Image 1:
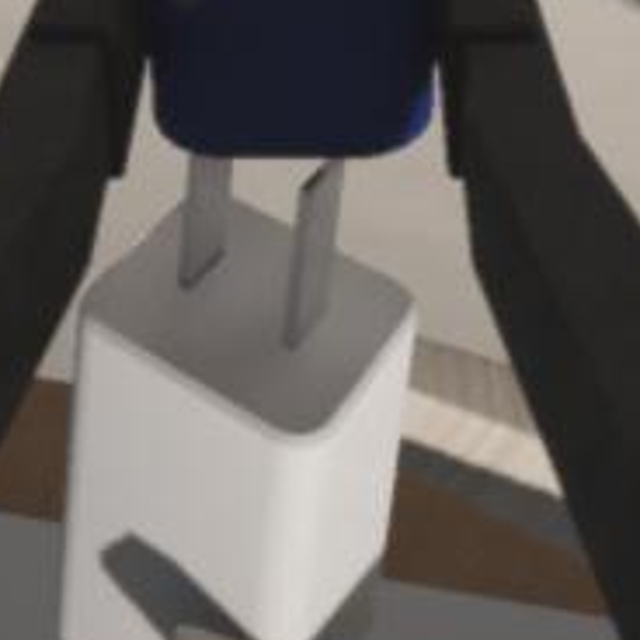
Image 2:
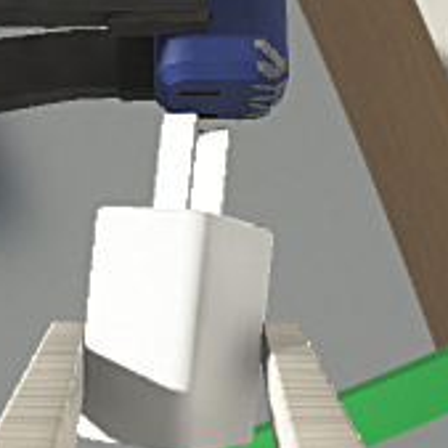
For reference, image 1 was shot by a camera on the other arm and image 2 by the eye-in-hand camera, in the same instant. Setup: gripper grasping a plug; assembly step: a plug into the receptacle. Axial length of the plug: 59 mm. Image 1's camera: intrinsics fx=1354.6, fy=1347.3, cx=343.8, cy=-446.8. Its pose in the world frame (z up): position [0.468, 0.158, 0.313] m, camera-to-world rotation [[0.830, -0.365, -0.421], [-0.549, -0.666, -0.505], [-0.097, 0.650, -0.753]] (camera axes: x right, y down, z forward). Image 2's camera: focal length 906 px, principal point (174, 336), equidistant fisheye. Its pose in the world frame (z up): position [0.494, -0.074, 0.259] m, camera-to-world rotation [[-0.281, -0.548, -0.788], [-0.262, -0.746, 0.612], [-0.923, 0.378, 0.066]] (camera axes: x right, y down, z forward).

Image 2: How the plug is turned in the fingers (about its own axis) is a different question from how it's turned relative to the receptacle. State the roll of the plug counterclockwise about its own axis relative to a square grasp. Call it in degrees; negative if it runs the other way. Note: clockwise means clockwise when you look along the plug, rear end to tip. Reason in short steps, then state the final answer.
Across its tip, its midline runs from (184, 122) to (213, 121)
Square in the fingers, that would run from (182, 120) to (215, 123)
So it's rolled about 31° counterclockwise
Answer: +31

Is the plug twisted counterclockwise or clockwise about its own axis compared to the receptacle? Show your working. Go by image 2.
Across its tip, its midline runs from (184, 122) to (213, 121)
Matched to the receptacle, that would run from (182, 120) to (215, 123)
So it's rolled about 30° counterclockwise
Answer: counterclockwise

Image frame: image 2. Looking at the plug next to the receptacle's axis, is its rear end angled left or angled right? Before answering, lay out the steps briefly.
Tip at (199, 122)
50 mm back along its center line: (171, 390)
If it were straight, that would be at (200, 392)
The difference has a component of 28.9 px left
At about 5.53 px/mm, that's 28.9 / 5.53 = 5.2 mm
Its rear end leans asin(5.2 / 50) = 6° that way, so its tip points right
Answer: left

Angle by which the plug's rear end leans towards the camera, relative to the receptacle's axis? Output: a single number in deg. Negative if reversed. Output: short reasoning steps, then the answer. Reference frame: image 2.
If it were straight, the plug would be seen about 72° from end-on
It's seen about 78° from end-on
Its rear end leans 78 - 72 = 6° farther from the camera, so its tip points closer to the camera
Answer: -6
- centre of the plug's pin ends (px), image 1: (268, 143)
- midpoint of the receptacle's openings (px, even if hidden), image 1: (269, 116)
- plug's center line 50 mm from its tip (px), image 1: (224, 548)
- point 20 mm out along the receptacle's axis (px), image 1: (272, 273)
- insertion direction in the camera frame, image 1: [0.00, -0.95, -0.32]
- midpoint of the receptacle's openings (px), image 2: (198, 105)
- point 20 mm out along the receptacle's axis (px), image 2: (199, 208)
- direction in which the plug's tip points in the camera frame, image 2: [0.10, -0.99, -0.03]
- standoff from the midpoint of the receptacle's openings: 3.3 mm
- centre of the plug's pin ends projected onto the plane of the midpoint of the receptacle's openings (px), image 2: (198, 105)
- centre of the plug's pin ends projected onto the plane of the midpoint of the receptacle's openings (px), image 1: (267, 115)

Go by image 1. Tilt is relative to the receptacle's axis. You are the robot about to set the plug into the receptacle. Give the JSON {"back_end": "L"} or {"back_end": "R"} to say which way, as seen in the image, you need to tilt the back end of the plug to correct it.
{"back_end": "R"}

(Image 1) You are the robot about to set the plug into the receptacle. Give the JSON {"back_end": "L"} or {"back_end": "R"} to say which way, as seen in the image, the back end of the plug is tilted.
{"back_end": "L"}
